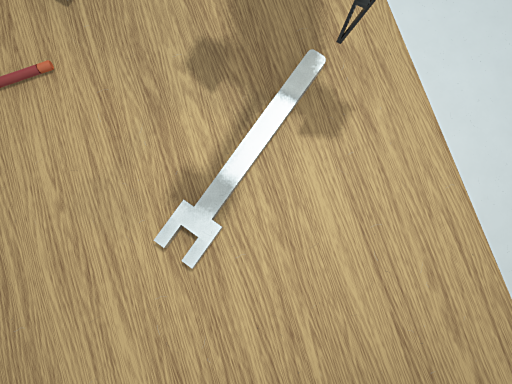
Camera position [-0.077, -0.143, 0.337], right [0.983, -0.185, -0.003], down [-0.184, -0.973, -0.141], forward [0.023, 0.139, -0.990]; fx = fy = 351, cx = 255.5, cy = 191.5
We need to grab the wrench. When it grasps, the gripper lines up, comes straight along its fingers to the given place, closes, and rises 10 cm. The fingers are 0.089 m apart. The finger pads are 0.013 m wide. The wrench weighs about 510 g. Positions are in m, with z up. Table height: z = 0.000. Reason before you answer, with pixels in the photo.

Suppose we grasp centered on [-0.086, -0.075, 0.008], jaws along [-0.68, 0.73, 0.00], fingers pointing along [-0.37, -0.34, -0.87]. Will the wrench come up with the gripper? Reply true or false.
Open fingertips: [198, 145] and [273, 200]
Their height above the table: 0.008 m
Way in: clear.
The fingers overlap it by 0.008 m from their tips.
Width at the pads: 0.020 m
Once gripped, the pads press on it head-on.
Weight: about 510 g
Center of mass: [242, 160]
The pads can hold that.
Answer: true
